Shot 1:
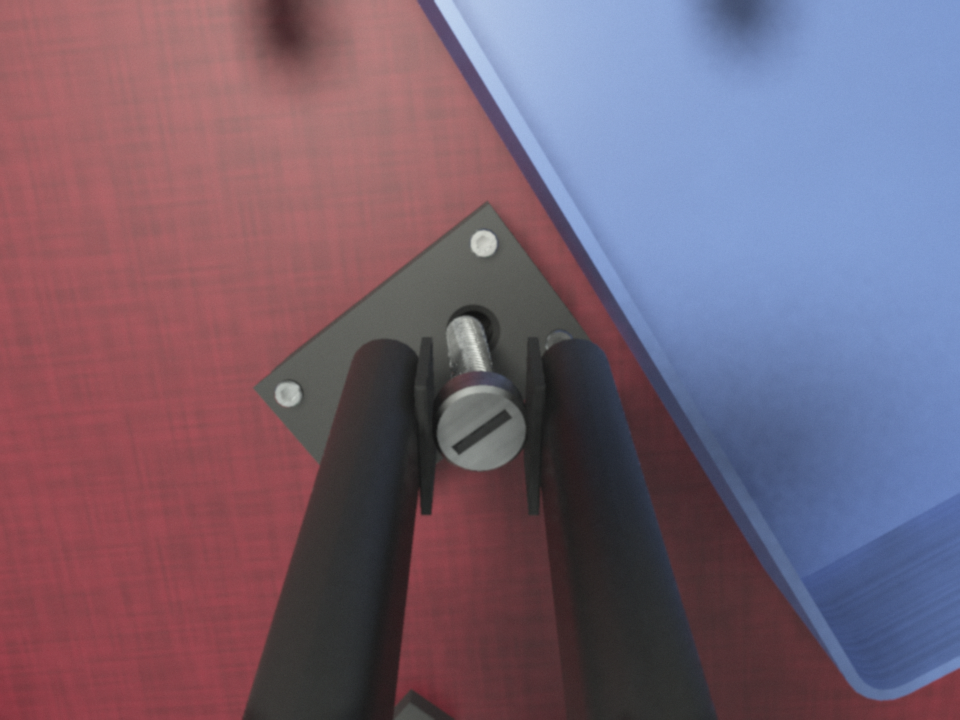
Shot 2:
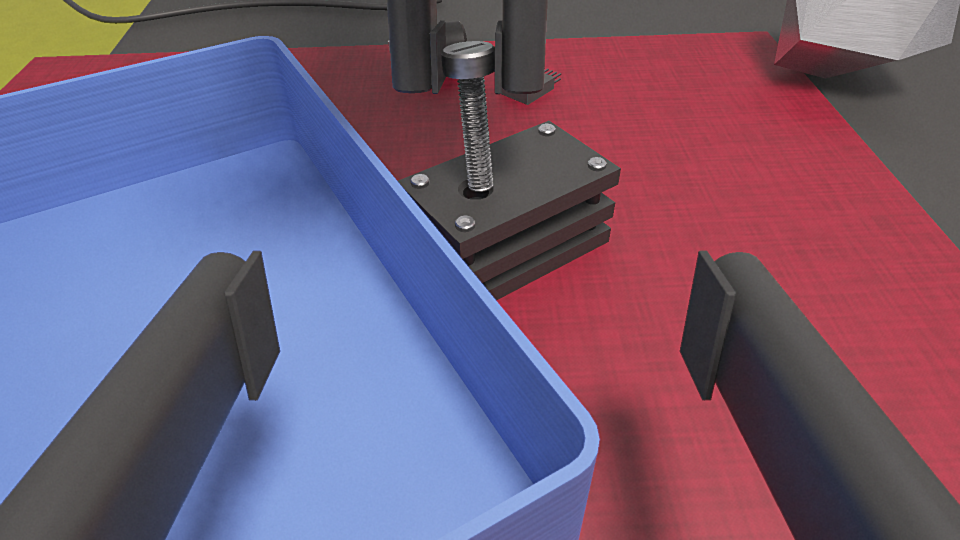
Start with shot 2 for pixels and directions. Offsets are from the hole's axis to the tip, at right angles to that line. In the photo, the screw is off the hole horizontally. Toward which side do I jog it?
The left side
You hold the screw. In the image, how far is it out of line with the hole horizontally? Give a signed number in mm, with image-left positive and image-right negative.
-1.6 mm
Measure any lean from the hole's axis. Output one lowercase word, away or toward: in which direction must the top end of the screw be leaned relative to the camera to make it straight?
toward
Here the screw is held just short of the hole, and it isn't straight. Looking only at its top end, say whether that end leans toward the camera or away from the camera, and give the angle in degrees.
Away from the camera, 10°
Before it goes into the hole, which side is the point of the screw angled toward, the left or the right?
It's angled toward the right.
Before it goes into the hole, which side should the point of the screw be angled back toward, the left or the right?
It should be angled back toward the left.
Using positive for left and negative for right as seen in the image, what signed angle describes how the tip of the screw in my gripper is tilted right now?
-4°
